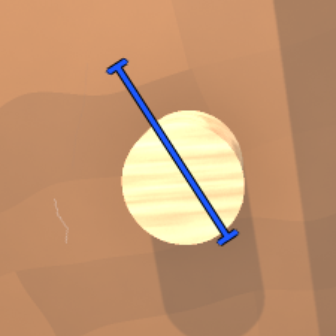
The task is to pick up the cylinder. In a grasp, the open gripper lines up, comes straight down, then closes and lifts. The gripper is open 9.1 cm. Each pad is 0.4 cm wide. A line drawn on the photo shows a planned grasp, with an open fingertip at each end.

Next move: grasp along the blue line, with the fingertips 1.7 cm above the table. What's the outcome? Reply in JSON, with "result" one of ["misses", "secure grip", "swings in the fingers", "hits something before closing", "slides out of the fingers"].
{"result": "secure grip"}
